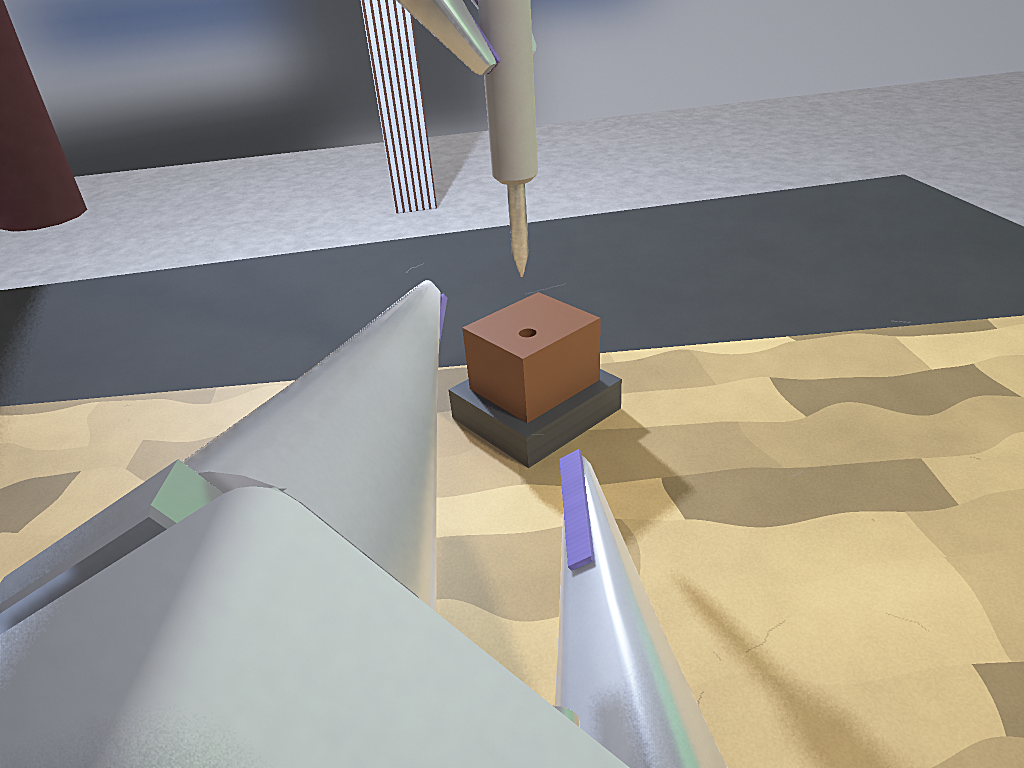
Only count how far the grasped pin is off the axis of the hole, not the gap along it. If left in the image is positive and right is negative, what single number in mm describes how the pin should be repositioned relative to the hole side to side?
-0.8 mm
